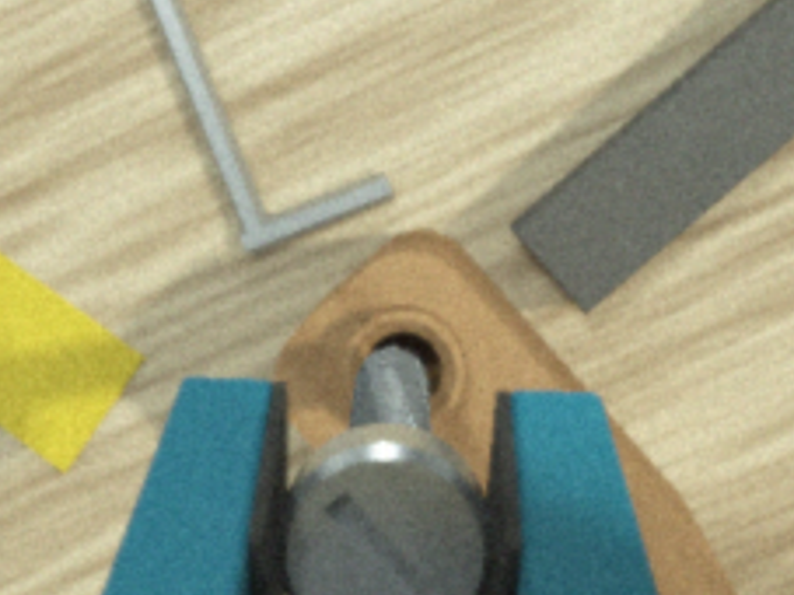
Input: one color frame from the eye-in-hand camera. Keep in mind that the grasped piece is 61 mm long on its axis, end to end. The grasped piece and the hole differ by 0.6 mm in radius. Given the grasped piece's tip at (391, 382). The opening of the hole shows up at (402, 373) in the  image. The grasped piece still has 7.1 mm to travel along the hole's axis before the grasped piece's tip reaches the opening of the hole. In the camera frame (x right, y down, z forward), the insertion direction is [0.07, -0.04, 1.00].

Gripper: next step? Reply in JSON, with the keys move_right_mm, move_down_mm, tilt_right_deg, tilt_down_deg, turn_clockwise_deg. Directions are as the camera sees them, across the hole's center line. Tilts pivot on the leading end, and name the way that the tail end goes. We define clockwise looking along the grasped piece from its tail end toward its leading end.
{"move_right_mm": 1.0, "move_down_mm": 0.1, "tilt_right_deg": -3, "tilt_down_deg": -2, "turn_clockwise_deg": 0}
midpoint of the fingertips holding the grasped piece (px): (388, 472)
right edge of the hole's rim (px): (441, 373)
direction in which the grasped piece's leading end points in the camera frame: [0.01, -0.07, 1.00]
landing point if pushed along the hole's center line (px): (395, 372)
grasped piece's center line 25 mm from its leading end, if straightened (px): (377, 427)
